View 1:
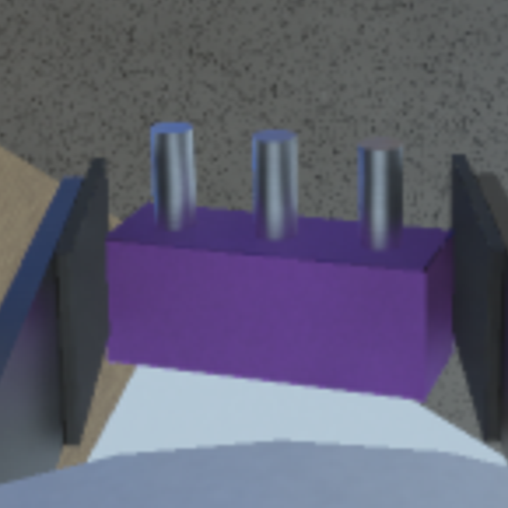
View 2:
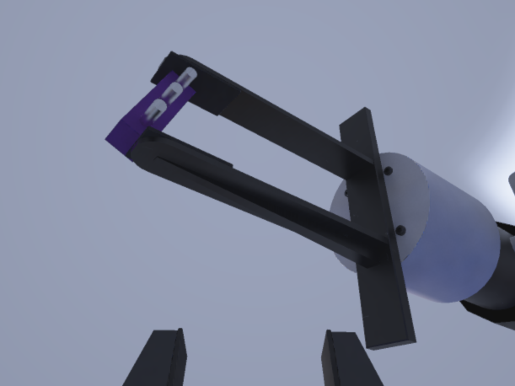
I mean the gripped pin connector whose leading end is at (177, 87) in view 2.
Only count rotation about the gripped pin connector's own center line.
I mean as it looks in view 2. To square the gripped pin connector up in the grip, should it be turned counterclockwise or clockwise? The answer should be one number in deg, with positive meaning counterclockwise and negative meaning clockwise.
19
